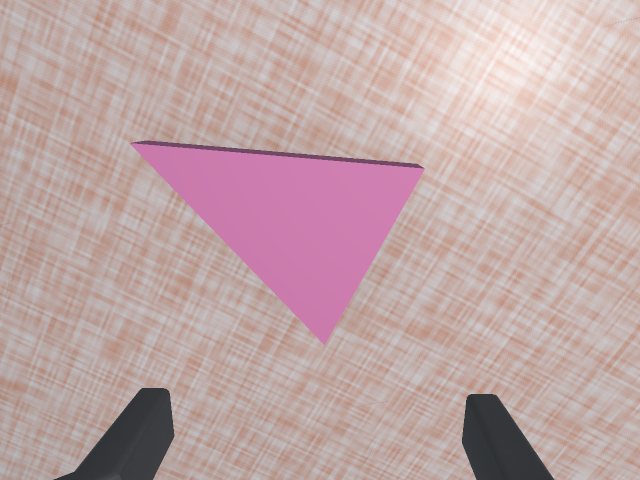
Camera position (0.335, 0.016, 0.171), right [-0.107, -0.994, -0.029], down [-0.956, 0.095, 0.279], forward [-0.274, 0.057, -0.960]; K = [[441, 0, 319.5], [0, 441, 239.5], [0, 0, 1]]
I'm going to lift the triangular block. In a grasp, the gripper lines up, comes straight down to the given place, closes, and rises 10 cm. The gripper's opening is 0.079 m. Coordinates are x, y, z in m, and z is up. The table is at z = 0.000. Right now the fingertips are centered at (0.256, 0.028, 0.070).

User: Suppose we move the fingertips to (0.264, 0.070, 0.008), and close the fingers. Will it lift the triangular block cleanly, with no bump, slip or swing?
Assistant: No

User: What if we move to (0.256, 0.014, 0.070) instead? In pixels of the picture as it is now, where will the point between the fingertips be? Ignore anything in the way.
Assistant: (369, 413)

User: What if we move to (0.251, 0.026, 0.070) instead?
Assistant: (327, 432)

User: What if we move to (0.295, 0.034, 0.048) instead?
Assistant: (286, 259)

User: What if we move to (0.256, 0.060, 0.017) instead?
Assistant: (239, 334)

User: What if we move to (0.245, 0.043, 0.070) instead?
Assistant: (268, 456)
